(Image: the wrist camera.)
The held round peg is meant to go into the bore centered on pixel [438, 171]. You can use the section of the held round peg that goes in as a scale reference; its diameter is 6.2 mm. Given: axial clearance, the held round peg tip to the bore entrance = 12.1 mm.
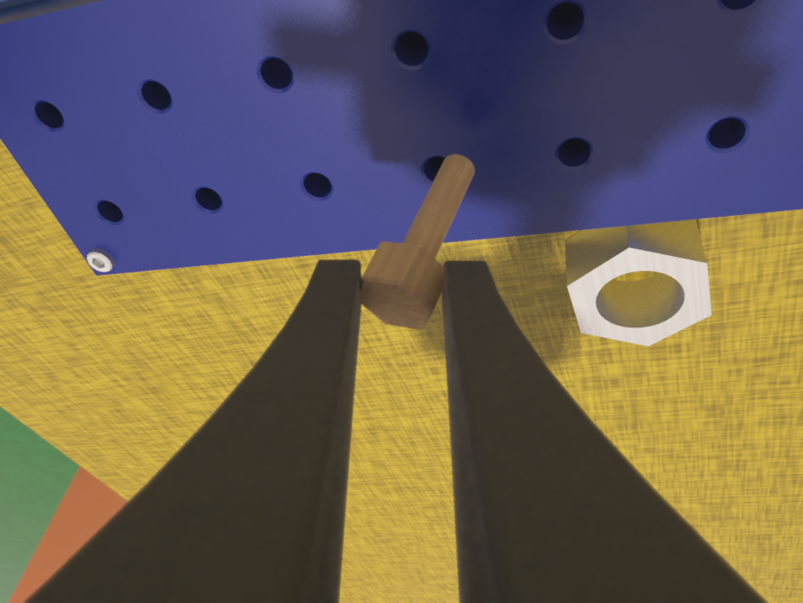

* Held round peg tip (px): (459, 167)
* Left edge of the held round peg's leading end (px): (443, 162)
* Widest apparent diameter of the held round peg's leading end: 33 px
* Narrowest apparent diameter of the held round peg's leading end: 23 px
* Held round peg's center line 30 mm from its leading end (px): (400, 288)
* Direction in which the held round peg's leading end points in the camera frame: [0.37, -0.77, 0.52]
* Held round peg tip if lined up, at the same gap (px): (431, 203)
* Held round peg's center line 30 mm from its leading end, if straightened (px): (440, 268)
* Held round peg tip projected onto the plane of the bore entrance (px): (464, 136)

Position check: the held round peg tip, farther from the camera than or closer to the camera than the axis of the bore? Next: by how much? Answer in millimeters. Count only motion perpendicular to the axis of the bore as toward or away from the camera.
Closer, 9.2 mm

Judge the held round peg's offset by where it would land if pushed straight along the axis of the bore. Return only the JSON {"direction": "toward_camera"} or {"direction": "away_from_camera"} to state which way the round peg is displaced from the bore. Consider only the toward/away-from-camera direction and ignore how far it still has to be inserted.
{"direction": "toward_camera"}

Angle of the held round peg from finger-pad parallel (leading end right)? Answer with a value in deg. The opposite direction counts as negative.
21.0

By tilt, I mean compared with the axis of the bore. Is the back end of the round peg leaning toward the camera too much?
No
